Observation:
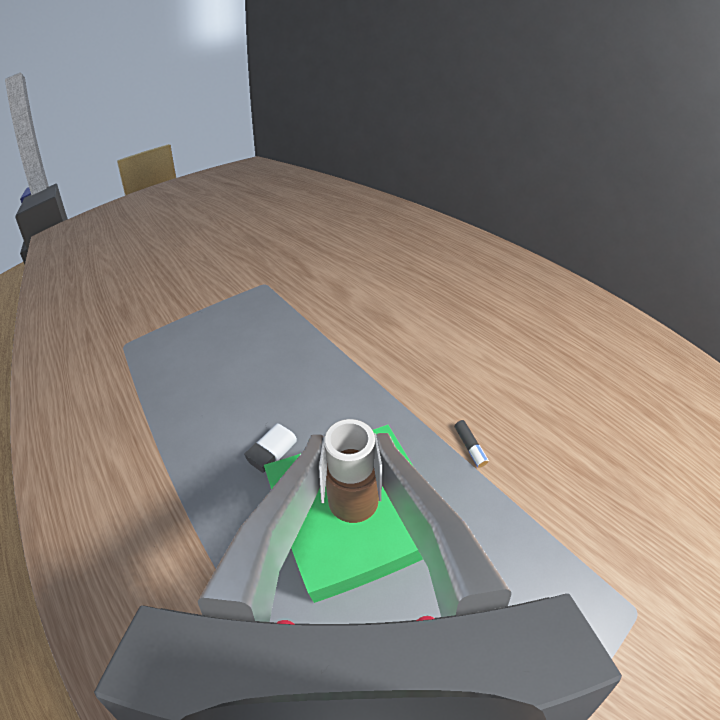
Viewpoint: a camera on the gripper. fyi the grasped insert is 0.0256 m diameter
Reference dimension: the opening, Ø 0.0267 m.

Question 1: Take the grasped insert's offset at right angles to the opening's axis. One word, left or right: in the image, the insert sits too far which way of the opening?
left
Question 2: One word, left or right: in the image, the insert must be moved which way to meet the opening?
right
